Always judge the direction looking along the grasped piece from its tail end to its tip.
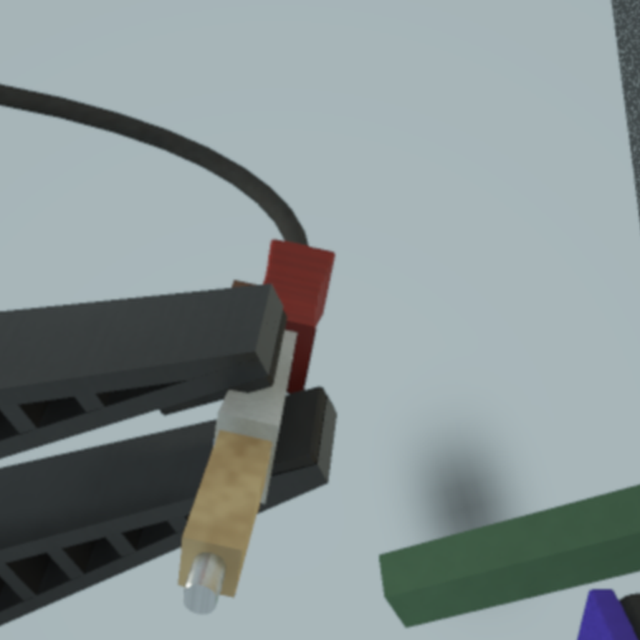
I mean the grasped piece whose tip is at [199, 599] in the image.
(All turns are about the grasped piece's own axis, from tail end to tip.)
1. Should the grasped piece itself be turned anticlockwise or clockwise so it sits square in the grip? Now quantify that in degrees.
clockwise, 32 degrees

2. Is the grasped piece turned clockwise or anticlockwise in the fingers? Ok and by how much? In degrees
anticlockwise, 32 degrees
